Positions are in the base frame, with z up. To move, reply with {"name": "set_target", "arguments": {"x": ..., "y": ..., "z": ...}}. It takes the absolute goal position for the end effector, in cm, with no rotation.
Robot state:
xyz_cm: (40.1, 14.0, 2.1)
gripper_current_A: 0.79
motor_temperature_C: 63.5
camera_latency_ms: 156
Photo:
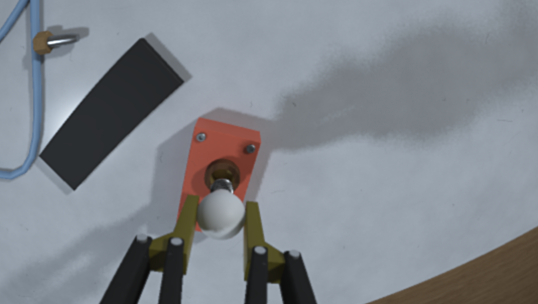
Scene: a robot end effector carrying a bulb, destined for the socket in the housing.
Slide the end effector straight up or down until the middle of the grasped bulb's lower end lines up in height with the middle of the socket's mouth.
{"name": "set_target", "arguments": {"x": 40.1, "y": 14.0, "z": 0.9}}

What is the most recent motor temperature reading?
63.5 C

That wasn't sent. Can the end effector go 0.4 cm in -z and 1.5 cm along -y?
{"name": "set_target", "arguments": {"x": 40.1, "y": 12.5, "z": 1.7}}
